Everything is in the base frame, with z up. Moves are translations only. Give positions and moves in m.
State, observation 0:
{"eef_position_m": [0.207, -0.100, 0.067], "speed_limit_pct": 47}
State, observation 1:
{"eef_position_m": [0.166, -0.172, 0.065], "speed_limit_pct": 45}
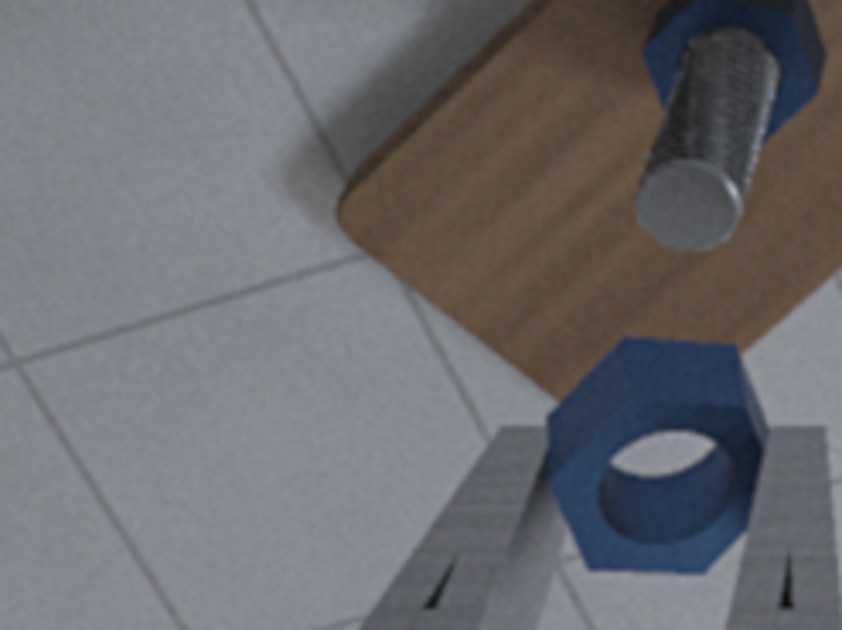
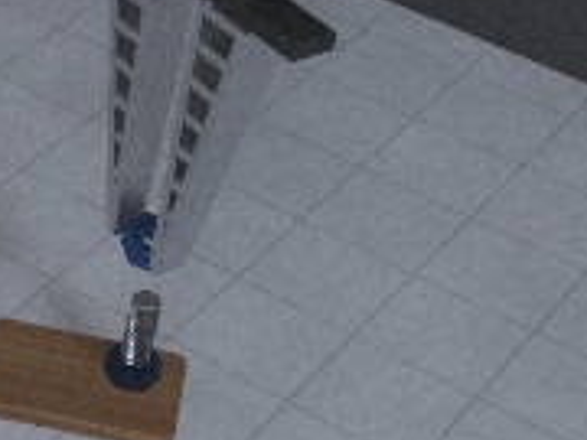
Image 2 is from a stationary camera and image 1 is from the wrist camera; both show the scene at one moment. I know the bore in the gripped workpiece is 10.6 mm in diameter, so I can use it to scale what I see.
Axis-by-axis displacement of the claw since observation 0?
[-0.041, -0.072, -0.002]

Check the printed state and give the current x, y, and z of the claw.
[0.166, -0.172, 0.065]

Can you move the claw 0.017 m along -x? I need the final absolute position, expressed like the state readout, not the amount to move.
[0.149, -0.172, 0.065]

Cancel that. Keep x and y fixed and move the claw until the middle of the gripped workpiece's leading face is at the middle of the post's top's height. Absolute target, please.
[0.166, -0.172, 0.043]
